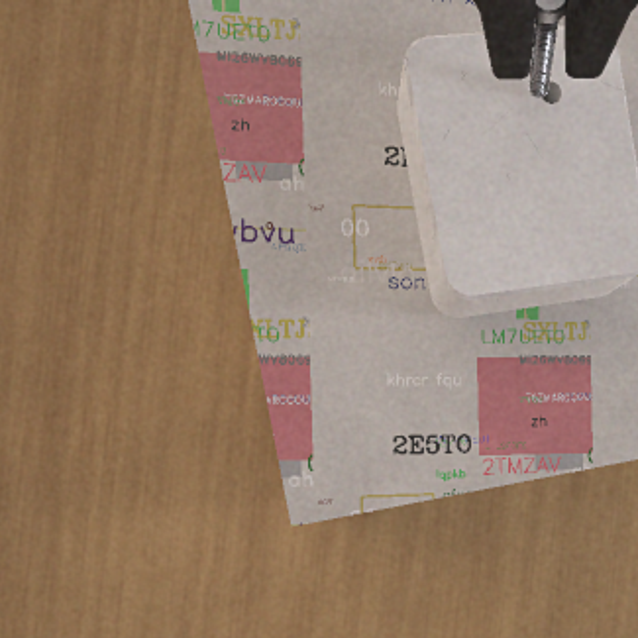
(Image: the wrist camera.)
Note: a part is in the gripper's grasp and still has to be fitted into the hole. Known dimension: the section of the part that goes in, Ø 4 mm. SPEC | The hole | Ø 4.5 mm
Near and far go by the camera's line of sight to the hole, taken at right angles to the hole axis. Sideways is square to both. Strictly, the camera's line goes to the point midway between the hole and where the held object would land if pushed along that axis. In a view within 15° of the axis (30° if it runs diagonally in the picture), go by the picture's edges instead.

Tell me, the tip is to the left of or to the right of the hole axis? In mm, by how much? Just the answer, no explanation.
2.5 mm left
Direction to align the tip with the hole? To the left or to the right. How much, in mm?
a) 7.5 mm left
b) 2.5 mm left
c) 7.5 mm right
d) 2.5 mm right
d
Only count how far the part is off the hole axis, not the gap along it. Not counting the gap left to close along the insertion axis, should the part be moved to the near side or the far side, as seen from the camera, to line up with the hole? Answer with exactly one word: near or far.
far
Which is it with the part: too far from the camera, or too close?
Too close to the camera, 1.7 mm.
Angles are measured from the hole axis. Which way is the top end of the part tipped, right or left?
It's tipped left.
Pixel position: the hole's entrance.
(550, 92)
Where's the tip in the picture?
(538, 88)
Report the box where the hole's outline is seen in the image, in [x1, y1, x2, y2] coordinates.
[540, 81, 561, 103]
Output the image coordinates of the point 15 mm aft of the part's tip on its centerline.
(543, 44)
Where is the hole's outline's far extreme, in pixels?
(555, 83)
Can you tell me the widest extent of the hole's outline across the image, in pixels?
23
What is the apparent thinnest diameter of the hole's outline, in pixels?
21
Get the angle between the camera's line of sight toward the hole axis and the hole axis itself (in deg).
29.6
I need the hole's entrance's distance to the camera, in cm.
17.0 cm
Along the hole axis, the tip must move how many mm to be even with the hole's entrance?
1.6 mm
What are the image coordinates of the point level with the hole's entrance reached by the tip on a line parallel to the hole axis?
(536, 92)
